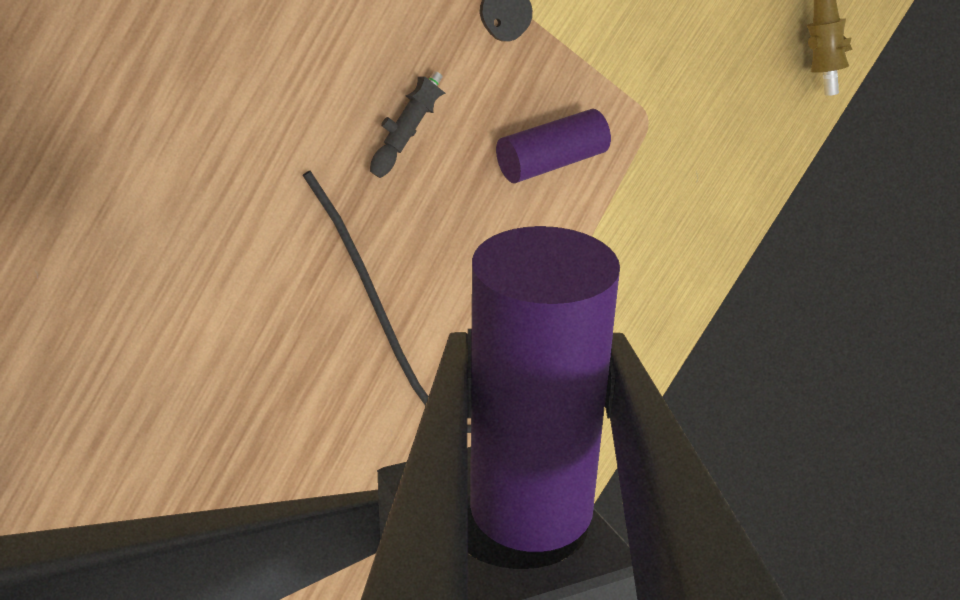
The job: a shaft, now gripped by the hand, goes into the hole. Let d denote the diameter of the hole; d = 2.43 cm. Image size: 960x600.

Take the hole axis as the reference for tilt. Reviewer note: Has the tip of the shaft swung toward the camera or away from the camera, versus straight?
The tip has swung 11° away from the camera.

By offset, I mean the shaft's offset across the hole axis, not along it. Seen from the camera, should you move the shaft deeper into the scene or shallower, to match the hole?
Shallower

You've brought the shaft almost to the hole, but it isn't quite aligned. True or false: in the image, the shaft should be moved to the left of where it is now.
True

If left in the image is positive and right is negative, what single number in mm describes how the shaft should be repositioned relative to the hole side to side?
+2 mm

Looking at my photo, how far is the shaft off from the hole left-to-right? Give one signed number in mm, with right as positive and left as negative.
+2 mm
